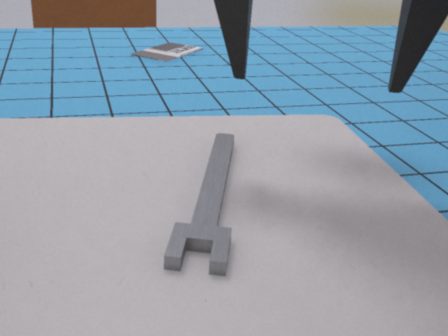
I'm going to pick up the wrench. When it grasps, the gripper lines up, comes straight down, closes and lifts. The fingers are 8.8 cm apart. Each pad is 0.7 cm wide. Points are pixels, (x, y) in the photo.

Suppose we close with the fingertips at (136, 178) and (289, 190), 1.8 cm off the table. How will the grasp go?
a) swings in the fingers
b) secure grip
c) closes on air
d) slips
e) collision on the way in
c
